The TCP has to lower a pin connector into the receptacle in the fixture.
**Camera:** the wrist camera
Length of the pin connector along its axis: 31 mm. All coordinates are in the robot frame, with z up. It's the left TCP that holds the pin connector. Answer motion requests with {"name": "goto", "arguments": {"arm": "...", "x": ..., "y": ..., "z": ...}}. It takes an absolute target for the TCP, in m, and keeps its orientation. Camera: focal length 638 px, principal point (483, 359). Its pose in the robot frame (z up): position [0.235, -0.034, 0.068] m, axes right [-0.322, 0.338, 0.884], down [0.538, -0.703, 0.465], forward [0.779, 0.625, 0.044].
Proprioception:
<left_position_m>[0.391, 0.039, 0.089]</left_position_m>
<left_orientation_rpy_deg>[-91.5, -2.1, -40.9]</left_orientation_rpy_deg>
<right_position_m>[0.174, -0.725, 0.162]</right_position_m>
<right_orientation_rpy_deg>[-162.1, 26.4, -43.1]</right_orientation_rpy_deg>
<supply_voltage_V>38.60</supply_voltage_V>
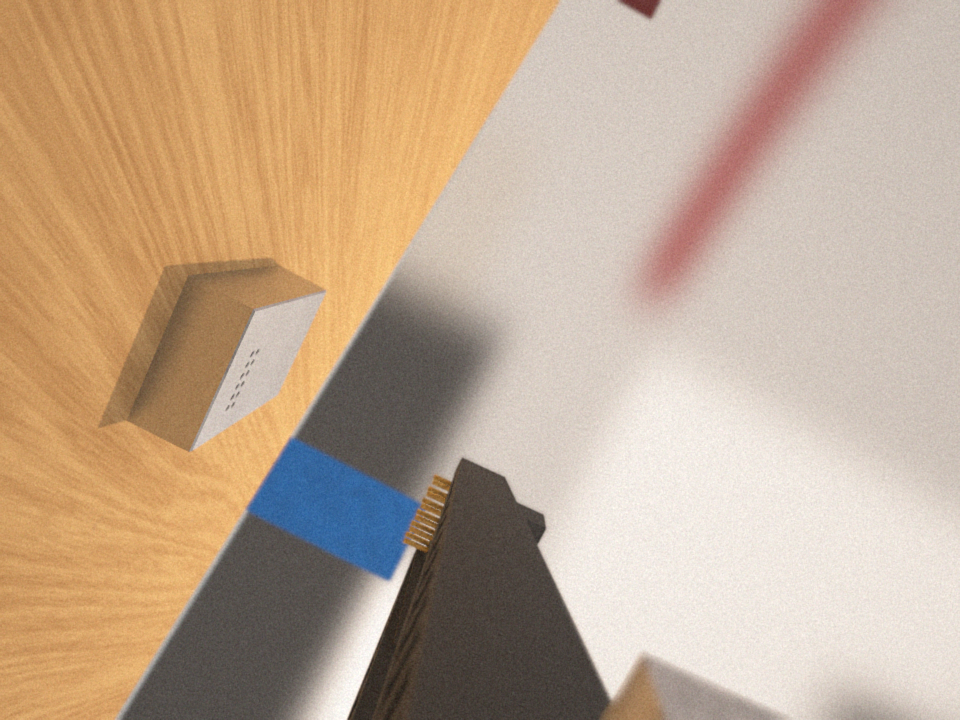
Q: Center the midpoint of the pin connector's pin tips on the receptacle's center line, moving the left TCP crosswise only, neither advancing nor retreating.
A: {"name": "goto", "arguments": {"arm": "left", "x": 0.403, "y": 0.055, "z": 0.089}}
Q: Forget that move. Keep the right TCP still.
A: {"name": "goto", "arguments": {"arm": "right", "x": 0.174, "y": -0.725, "z": 0.162}}
